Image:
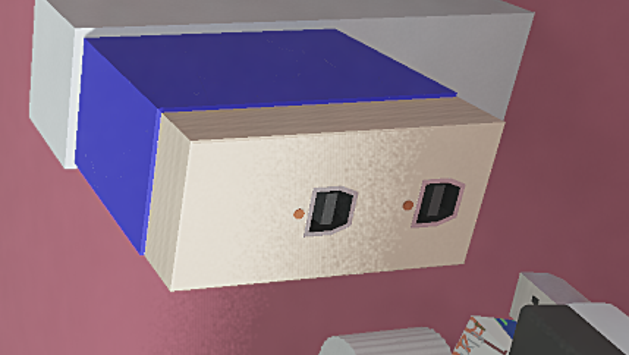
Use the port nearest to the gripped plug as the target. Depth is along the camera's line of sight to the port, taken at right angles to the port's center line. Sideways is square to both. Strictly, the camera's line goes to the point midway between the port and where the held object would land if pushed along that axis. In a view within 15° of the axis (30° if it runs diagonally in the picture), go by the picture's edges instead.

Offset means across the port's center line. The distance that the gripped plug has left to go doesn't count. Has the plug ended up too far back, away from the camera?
Yes

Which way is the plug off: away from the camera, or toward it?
away

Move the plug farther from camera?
No

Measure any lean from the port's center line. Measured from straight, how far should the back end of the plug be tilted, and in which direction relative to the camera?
12°, away from the camera

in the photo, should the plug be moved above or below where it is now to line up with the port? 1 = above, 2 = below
1
